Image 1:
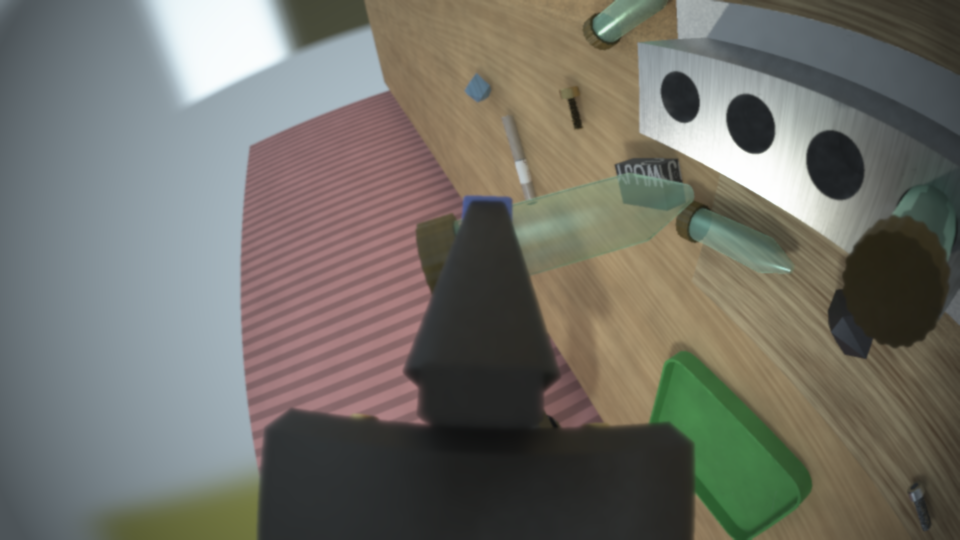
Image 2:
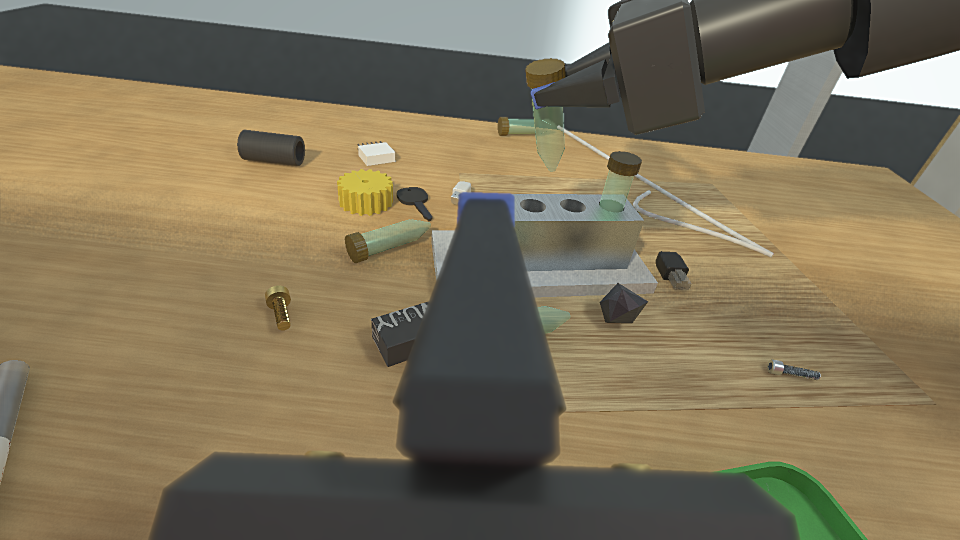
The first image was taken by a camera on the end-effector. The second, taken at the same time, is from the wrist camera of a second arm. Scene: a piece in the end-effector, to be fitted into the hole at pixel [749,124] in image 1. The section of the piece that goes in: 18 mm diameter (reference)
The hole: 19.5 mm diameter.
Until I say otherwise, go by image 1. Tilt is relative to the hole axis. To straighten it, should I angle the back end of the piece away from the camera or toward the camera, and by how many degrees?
Toward the camera, 15 degrees
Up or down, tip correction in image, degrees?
Up 6°
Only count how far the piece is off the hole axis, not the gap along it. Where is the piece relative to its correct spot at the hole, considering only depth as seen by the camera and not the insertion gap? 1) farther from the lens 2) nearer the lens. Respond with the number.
1
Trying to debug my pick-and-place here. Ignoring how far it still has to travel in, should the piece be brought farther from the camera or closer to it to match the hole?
Closer
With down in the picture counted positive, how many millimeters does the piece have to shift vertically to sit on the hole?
-12.3 mm
